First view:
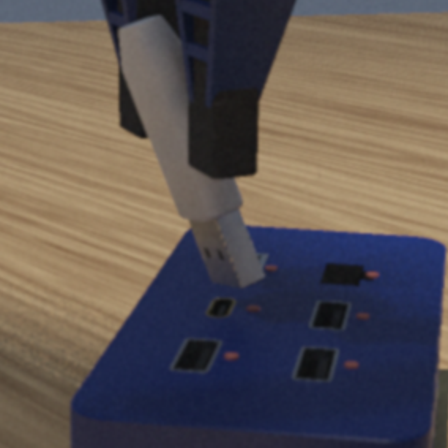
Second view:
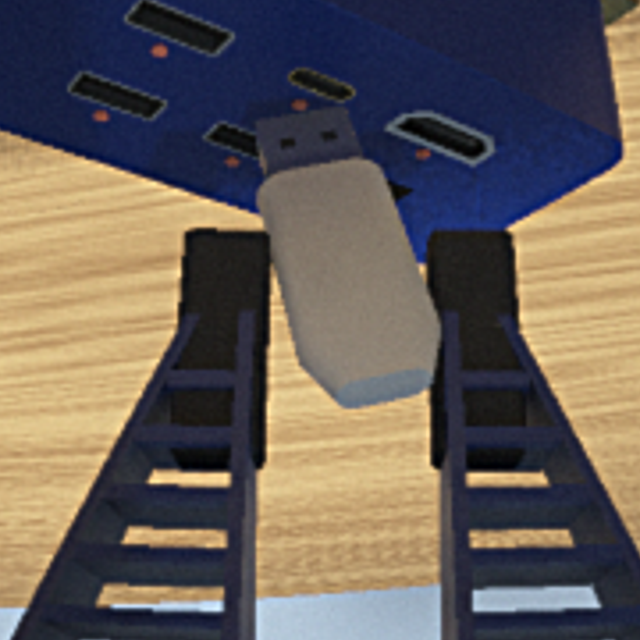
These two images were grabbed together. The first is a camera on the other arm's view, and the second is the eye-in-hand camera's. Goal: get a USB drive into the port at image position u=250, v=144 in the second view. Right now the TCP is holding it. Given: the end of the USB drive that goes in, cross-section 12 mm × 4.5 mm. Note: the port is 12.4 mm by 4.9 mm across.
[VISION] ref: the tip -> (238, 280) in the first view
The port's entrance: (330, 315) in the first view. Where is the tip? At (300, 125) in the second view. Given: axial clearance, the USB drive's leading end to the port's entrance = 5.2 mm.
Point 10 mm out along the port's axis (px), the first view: (332, 256)
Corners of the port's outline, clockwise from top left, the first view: (319, 301), (348, 303), (341, 329), (311, 327)
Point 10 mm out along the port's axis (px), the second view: (247, 205)
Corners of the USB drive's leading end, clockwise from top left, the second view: (253, 119), (345, 104), (346, 130), (256, 146)
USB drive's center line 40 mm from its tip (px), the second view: (375, 362)
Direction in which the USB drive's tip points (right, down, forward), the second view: [-0.23, -0.70, 0.68]
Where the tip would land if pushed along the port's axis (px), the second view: (301, 92)
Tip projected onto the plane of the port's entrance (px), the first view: (237, 311)
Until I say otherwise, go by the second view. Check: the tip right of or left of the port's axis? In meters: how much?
Right, 0.0066 m
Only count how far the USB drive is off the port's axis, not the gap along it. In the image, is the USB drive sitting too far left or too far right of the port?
Right
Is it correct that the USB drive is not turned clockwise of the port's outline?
Yes
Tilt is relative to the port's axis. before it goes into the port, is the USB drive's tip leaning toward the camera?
no
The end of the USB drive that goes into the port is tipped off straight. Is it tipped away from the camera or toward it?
away
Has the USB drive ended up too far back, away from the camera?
No
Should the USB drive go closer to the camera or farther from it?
Farther
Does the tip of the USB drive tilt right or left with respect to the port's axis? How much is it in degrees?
Left, 12 degrees
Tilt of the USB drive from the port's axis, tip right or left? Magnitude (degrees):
Left, 12 degrees
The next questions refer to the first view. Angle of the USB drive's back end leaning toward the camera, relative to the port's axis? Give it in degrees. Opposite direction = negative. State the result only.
-4
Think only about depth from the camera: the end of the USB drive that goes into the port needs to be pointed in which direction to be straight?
Away from the camera
